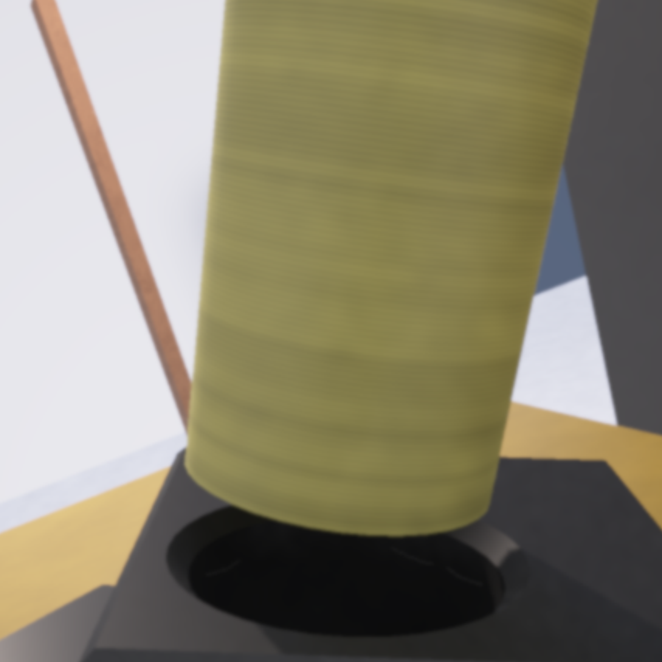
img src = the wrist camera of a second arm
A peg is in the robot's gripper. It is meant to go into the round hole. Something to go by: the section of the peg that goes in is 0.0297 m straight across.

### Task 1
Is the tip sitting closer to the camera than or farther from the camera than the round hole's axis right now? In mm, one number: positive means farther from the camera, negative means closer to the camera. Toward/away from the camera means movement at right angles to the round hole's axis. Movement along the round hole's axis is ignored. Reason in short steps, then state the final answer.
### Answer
Tip at [337, 474], round hole at [346, 552]
Gap along the axis ≈ 5.9 mm
Pushed straight in, it lands at [335, 530]
Its miss has a component of 22.1 px farther from the camera
Scale that way ≈ 3.93 px/mm
Offset = 22.1 / 3.93 = 5.6 mm
Final answer: 5.6

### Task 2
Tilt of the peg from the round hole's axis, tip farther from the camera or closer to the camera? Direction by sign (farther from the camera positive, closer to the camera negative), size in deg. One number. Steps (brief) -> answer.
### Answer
If it were straight, the peg would be seen about 71° from end-on
It's seen about 71° from end-on
Its tail end leans 71 - 71 = 0°
Final answer: 0

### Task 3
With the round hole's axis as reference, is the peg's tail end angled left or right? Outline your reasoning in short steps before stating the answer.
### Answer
Tip at [337, 474]
30 mm back along its center line: [386, 145]
If it were straight, that would be at [351, 142]
The difference has a component of 35.3 px right
At about 11.69 px/mm, that's 35.3 / 11.69 = 3.0 mm
Its tail end leans asin(3.0 / 30) = 6° that way, so its tip points left
Final answer: Right

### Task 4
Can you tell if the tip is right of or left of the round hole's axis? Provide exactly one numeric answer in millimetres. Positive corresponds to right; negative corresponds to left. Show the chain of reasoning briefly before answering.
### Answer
Tip at [337, 474], round hole at [346, 552]
Gap along the axis ≈ 5.9 mm
Pushed straight in, it lands at [335, 530]
Its miss has a component of 12.5 px left
Scale that way ≈ 10.32 px/mm
Offset = 12.5 / 10.32 = 1.2 mm
Final answer: -1.2

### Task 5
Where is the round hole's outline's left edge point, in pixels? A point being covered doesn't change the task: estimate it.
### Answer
[189, 545]

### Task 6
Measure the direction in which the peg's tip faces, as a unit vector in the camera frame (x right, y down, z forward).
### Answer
[-0.12, 0.91, 0.39]

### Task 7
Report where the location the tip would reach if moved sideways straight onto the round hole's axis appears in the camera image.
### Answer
[349, 494]
